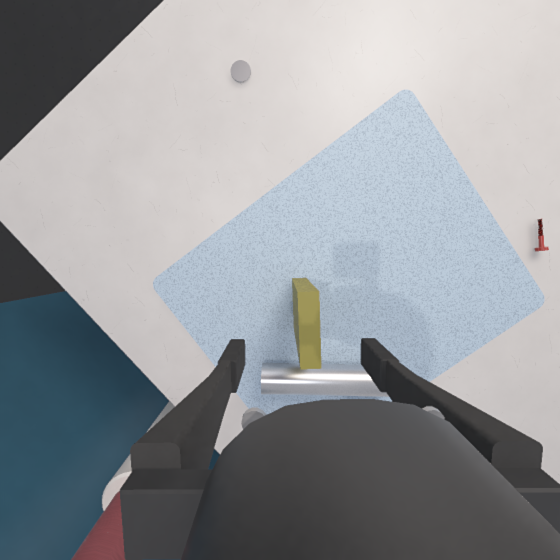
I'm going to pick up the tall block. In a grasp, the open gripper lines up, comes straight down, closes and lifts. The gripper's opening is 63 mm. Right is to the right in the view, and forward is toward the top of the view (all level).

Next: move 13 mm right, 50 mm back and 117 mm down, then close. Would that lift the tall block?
No.

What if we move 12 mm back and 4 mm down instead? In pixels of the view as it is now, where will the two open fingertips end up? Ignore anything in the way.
[246, 370] and [357, 369]

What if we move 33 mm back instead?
[246, 408] and [358, 407]

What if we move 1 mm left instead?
[243, 351] and [358, 351]

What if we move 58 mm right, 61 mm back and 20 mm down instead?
[340, 431] and [438, 431]

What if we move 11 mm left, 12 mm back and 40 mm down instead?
[237, 347] and [327, 346]

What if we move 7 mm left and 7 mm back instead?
[233, 364] and [347, 364]

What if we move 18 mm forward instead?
[245, 320] and [361, 319]

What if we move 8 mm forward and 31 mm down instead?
[251, 322] and [346, 322]
